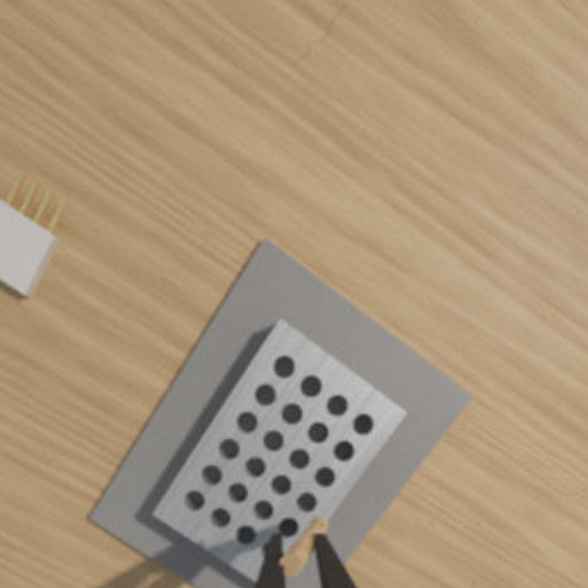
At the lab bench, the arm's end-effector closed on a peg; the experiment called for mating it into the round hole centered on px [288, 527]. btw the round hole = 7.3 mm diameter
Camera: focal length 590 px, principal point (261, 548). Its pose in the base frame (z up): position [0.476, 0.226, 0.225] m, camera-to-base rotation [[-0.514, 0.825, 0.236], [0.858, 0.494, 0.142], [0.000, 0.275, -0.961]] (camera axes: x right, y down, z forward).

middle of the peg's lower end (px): (319, 524)
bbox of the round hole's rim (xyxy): [278, 517, 298, 537]
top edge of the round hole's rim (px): (288, 517)
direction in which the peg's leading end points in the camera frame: [0.25, -0.25, 0.94]
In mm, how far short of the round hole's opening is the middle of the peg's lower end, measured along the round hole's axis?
Unclear when looking along the axis: probably 0 to 21 mm. A side view would settle it.
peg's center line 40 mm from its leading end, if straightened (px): (333, 559)
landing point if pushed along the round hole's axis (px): (316, 515)
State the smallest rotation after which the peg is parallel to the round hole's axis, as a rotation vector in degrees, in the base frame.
[-13, -7, 0]
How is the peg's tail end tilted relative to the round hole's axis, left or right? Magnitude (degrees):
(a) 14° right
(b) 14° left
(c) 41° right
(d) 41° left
b
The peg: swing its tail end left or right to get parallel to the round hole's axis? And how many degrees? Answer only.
right, 14°
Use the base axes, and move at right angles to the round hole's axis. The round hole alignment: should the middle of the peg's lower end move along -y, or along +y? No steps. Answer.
-y
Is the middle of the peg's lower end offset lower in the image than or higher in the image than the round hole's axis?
higher
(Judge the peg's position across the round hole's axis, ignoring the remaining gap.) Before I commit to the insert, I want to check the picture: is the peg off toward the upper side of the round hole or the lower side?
It's off toward the upper side in the picture.
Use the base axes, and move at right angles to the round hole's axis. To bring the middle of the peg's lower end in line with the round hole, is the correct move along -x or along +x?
+x
